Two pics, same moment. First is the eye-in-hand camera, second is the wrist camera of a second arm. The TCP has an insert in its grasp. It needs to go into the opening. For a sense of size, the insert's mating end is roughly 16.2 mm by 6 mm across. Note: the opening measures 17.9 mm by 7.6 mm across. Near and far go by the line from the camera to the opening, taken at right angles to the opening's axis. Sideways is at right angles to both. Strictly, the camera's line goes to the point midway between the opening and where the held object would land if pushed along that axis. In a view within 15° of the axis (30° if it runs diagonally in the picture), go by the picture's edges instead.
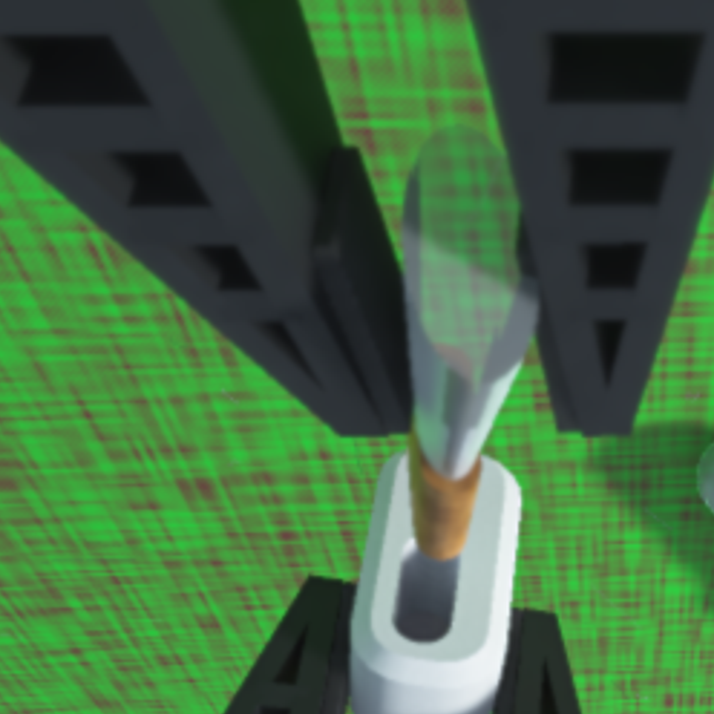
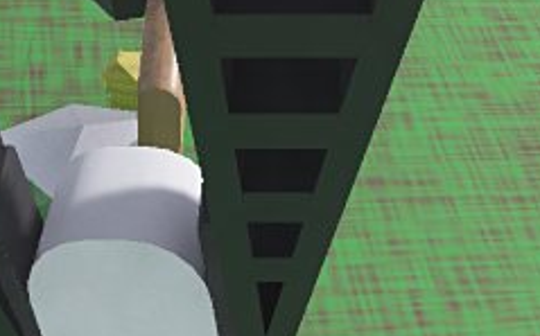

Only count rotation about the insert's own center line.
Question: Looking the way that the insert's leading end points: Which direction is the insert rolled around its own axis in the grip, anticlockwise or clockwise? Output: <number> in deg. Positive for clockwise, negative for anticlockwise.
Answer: -7
